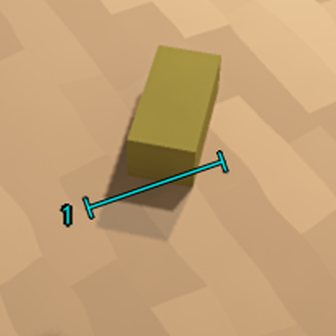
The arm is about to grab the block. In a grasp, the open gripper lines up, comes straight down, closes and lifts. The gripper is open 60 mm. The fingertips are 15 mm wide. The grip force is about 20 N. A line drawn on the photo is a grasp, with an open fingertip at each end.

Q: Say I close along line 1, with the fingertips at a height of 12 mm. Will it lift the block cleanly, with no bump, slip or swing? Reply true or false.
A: false
